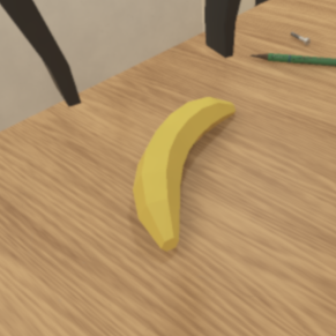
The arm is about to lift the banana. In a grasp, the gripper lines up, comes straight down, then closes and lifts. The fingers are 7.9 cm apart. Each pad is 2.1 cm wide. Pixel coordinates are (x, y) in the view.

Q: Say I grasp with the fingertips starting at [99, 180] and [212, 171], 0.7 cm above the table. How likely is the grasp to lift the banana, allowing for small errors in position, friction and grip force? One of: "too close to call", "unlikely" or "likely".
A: likely
